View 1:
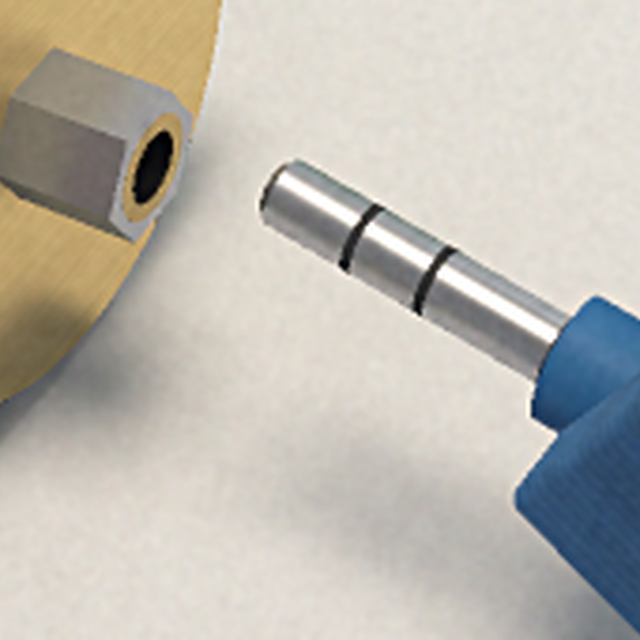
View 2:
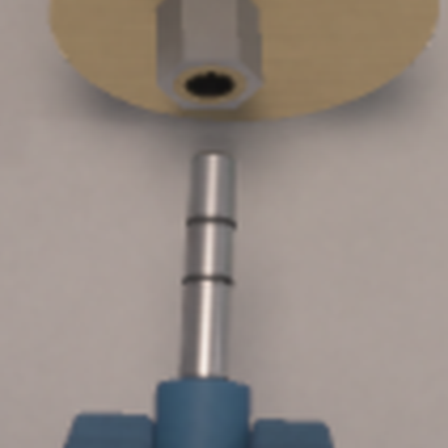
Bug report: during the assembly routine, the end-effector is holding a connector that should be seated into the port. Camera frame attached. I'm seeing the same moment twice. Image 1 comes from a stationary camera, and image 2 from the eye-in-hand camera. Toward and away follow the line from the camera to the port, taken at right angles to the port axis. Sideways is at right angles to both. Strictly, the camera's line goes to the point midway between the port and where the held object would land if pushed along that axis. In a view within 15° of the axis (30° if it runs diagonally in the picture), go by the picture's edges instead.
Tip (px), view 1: x=274, y=186
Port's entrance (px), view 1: x=152, y=167
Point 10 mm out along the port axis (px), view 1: x=249, y=204
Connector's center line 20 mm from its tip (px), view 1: x=466, y=299
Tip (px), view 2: x=213, y=155
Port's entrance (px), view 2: x=210, y=85
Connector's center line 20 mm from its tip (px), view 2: x=207, y=307
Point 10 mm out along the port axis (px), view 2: x=212, y=150
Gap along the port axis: 12.6 mm
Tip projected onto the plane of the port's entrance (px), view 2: x=211, y=72
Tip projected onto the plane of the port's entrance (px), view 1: x=151, y=140
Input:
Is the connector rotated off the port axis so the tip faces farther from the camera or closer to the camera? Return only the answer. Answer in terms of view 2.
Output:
Closer
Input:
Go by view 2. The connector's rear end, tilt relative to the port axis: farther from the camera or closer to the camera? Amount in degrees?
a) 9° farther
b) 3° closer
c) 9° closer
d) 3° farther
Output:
a
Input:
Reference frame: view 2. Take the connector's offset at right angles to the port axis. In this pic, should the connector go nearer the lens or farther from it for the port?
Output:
Farther
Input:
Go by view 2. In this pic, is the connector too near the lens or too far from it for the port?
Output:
Too near
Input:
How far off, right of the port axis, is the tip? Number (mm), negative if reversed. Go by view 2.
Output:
0.2
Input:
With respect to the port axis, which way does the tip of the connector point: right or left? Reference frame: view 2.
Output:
Right
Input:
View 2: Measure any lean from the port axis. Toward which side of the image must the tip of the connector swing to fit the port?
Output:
Left
